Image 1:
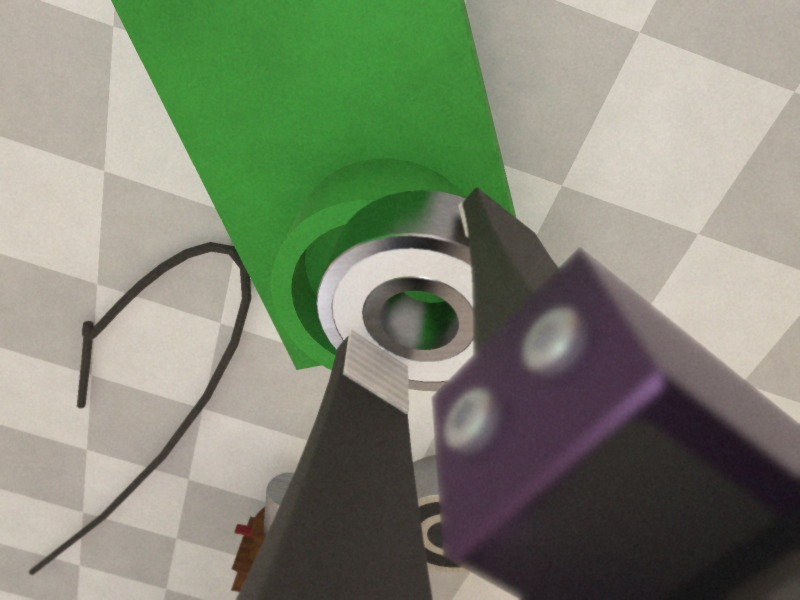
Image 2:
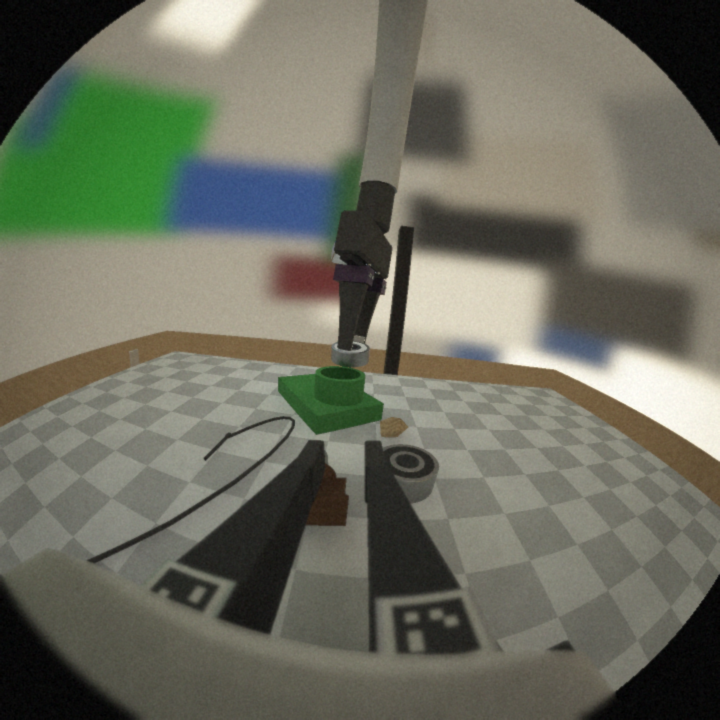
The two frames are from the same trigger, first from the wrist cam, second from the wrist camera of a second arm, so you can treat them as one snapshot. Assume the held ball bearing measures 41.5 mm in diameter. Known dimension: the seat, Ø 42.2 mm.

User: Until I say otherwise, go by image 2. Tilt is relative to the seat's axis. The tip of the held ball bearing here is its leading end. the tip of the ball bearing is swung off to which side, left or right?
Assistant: right
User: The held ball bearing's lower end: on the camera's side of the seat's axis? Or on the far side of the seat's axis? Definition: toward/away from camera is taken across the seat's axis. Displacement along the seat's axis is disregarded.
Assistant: Far side
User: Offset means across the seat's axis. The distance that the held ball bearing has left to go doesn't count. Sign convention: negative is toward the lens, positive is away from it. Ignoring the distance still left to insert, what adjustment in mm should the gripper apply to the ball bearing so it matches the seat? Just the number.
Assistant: -17.1
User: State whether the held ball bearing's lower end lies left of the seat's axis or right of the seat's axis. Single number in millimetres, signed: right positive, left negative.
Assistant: 8.8
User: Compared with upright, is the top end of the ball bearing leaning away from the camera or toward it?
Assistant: toward
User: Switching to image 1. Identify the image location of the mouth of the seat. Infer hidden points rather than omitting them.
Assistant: (377, 299)
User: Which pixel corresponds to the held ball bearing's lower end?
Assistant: (428, 274)
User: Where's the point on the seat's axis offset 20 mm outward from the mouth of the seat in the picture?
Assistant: (365, 349)
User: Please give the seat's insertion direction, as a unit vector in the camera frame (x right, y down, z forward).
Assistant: [0.10, -0.54, 0.84]
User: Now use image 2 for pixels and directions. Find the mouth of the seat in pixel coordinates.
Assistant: (340, 373)
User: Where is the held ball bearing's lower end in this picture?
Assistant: (349, 359)
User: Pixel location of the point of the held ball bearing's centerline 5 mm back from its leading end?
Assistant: (350, 355)
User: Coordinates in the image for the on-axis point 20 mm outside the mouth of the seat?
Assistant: (342, 354)
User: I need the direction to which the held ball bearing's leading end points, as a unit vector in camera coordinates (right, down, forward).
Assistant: [-0.07, 0.92, 0.39]
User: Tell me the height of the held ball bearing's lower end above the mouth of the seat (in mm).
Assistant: 11.2
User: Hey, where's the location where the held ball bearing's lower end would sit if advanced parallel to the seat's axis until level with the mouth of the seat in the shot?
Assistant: (349, 369)
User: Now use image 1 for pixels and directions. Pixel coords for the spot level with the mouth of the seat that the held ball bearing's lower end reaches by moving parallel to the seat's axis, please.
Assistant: (431, 250)
